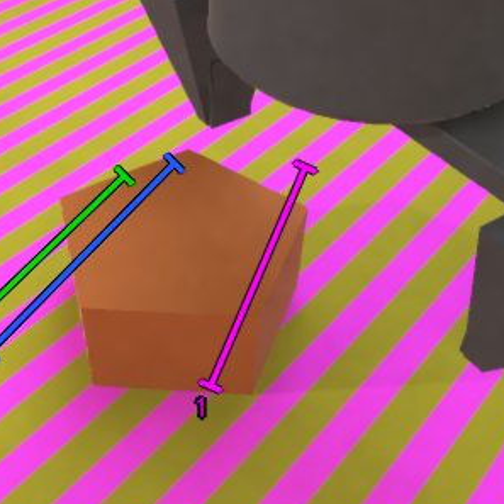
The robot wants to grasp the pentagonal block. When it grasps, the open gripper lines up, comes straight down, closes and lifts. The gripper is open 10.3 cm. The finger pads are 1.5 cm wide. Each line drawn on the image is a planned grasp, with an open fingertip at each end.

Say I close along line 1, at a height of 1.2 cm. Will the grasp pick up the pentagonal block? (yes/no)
yes
